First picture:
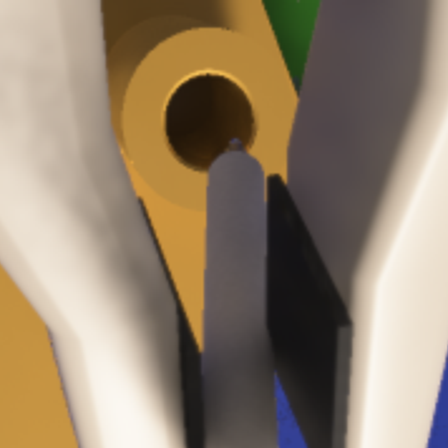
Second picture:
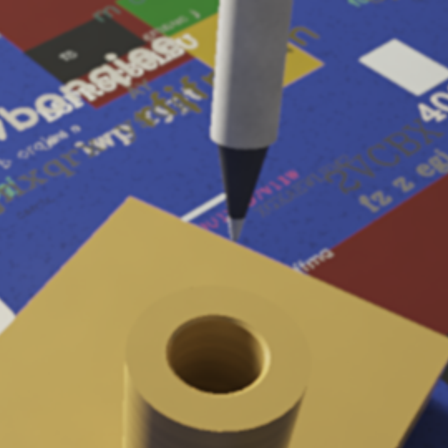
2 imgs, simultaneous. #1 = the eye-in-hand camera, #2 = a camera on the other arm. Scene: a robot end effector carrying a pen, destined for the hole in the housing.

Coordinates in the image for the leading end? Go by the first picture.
(235,140)
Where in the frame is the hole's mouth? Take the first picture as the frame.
(209,122)
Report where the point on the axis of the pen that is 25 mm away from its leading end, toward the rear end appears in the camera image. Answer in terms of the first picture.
(236,213)
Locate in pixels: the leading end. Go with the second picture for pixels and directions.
(234,240)
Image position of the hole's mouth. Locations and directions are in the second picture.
(217,353)
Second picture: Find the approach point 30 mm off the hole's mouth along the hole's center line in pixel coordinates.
(240,202)
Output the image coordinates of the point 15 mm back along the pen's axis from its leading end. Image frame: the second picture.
(244,127)
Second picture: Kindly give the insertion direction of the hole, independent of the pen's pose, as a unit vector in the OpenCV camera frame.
[0.05, 0.59, 0.80]
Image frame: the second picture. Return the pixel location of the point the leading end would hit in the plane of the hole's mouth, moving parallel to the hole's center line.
(216,354)
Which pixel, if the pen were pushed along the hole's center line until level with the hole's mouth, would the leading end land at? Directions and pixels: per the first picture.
(210,122)
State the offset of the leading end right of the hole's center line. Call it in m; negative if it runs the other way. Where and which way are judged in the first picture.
0.000
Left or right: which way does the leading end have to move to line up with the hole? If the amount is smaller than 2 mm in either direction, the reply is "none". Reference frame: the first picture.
none
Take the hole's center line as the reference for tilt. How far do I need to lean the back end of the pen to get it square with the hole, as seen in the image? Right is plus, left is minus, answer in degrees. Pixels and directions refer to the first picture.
9.2°
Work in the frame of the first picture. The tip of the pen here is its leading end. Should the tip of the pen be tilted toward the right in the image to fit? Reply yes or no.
no
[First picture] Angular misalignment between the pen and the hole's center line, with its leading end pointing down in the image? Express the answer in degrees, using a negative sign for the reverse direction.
-13.9
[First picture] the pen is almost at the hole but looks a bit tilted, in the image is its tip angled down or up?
its tip is angled up.
